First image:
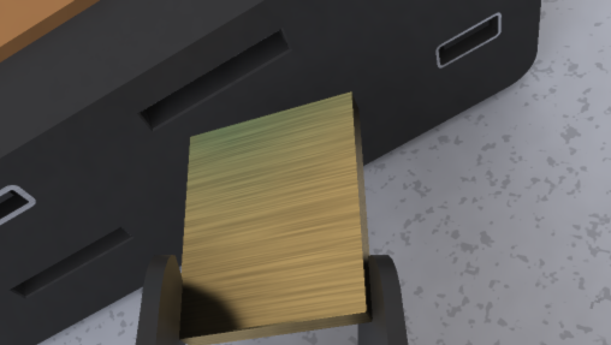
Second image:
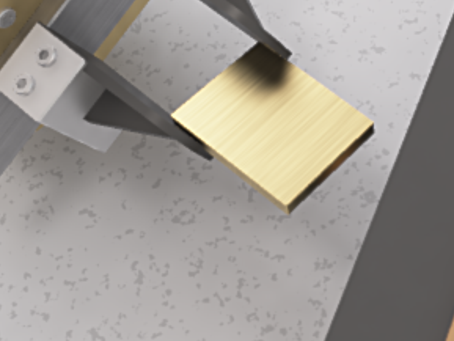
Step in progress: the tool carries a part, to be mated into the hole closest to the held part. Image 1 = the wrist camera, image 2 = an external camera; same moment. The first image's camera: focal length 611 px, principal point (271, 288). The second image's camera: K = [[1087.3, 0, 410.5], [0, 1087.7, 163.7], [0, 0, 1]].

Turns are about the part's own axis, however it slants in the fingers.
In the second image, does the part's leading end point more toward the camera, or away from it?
Toward
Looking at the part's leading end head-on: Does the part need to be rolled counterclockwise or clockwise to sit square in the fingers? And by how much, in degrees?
Counterclockwise, 23 deg
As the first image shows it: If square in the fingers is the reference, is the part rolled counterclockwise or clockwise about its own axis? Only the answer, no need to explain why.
Counterclockwise
